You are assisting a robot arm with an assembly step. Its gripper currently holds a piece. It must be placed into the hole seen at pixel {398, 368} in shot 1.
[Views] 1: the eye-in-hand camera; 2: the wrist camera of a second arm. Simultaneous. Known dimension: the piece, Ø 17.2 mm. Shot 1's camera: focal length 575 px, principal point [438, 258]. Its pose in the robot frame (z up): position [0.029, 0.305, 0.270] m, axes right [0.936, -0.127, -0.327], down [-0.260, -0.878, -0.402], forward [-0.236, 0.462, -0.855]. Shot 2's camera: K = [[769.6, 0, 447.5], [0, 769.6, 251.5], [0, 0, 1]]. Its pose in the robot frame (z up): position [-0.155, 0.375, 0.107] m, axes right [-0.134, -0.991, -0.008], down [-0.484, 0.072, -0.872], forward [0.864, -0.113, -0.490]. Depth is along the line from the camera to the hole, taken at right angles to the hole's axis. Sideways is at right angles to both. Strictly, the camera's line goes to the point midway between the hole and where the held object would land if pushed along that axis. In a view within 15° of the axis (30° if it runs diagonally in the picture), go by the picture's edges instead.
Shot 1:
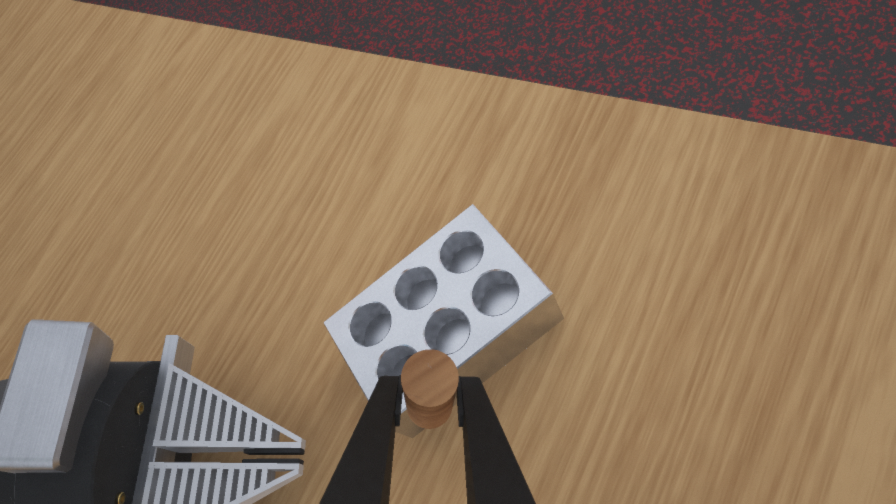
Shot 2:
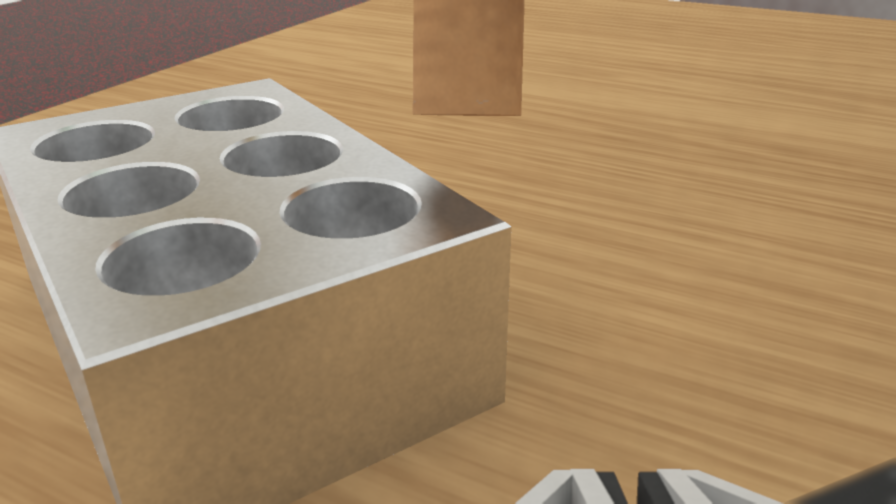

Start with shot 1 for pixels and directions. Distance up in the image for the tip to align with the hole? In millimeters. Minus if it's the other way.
6.1
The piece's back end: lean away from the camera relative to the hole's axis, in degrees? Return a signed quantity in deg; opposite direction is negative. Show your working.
Tip at [429, 405]
30 mm back along its center line: [429, 389]
If it were straight, that would be at [398, 388]
The difference has a component of 25.4 px towards the camera
At about 2.79 px/mm, that's 25.4 / 2.79 = 9.1 mm
Its back end leans asin(9.1 / 30) = 18° that way, so its tip points away from the camera
=> -18
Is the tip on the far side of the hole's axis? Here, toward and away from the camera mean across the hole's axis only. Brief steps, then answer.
Shot 1: tip at [429, 405], hole at [398, 368]
Shot 2: tip at [466, 115], hole at [351, 205]
Let g be the gap along the axis, d the offset away from shot 1's camera, and s the offset downward in shot 1
s ≈ 6.1 mm
In shot 1 it looks -17.0 mm out along the axis: 0.45 g + 0.89 d - 0.02 s = -17.0
In shot 2 it looks 13.0 mm out along the axis: 0.9 g - 0.33 d - 0.28 s = 13.0
Solving: g = 7.9 mm, d = -23.0 mm
=> No
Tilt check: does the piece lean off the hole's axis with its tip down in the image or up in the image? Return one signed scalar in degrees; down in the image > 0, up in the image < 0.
9
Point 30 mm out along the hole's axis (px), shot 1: [366, 348]
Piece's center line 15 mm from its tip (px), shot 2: [468, 17]
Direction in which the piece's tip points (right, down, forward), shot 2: [-0.01, 0.99, 0.16]
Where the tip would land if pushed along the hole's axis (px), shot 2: [466, 160]
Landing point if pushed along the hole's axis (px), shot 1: [436, 408]
